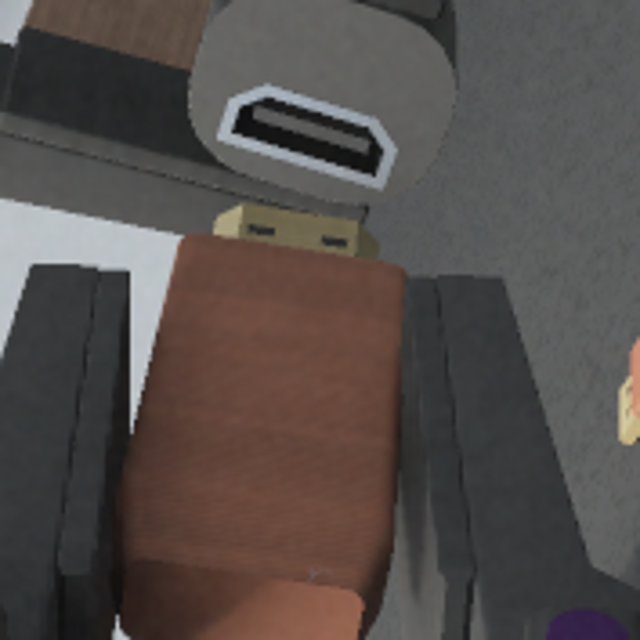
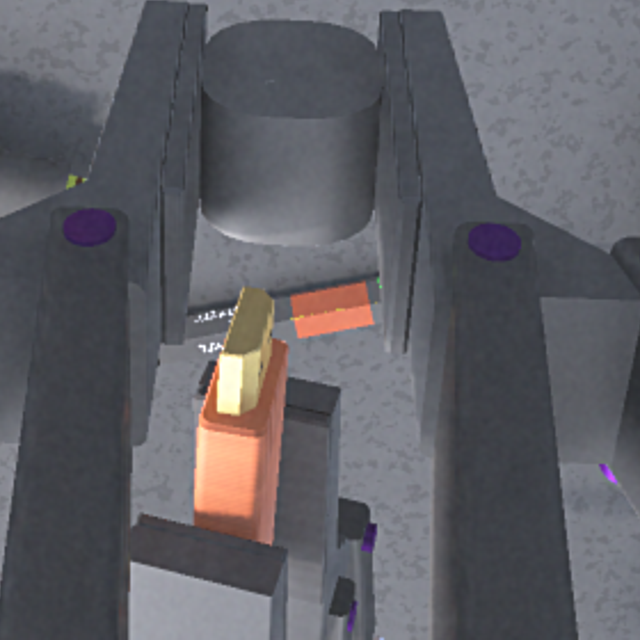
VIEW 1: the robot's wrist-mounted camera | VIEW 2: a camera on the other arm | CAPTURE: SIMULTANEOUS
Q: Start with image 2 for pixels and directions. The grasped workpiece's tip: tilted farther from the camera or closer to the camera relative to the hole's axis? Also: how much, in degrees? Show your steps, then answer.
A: Tip at (250, 320)
30 mm back along its center line: (236, 506)
If it were straight, that would be at (244, 505)
The difference has a component of 0.7 px closer to the camera
At about 5.74 px/mm, that's 0.7 / 5.74 = 0.1 mm
Its tail end leans asin(0.1 / 30) = 0° that way
Answer: 0°
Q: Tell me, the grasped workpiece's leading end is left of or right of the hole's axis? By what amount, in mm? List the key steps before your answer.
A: Tip at (250, 320), hole at (254, 184)
Gap along the axis ≈ 19.7 mm
Pushed straight in, it lands at (254, 184)
Its miss has a component of 0.2 px right
Scale that way ≈ 8.45 px/mm
Offset = 0.2 / 8.45 = 0.0 mm
Answer: 0.0 mm
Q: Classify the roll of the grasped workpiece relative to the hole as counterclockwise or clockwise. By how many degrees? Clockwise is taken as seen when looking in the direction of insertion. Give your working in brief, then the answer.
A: Across its tip, its midline runs from (232, 317) to (267, 323)
Matched to the hole, that would run from (231, 319) to (268, 322)
So it's rolled about 9° counterclockwise
Answer: 9° counterclockwise
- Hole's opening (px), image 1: (310, 133)
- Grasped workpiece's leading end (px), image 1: (297, 233)
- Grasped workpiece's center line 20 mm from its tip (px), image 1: (278, 363)
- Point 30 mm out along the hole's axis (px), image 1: (290, 294)
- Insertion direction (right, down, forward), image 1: [0.03, -0.46, 0.89]
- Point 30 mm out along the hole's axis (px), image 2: (247, 386)
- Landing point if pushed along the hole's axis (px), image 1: (310, 133)
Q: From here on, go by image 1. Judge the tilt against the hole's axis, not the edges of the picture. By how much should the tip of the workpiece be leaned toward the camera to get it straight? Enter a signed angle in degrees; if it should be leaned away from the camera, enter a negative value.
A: -2°
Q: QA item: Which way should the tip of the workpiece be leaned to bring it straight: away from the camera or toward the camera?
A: The tip should be leaned 2° away from the camera.
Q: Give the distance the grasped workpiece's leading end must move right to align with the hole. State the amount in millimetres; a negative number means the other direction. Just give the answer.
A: 0.0
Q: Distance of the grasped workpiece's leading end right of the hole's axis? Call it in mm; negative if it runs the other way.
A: 0.0
